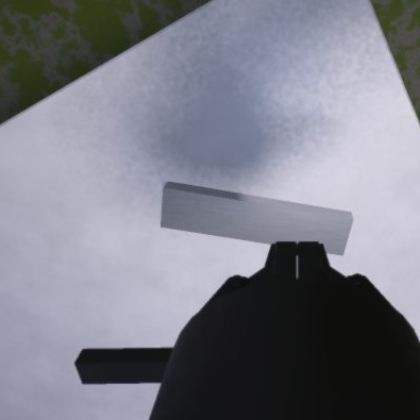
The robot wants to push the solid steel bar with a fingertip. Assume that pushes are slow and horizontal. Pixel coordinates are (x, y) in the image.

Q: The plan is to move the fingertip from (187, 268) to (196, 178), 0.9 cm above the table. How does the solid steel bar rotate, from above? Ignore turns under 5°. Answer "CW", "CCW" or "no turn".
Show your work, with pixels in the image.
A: In the image, it goes mostly up.
The center of mass is at (257, 219).
The push's line passes left of the center of mass.
Pushing up, left of the center of mass, turns it clockwise.
Answer: CW
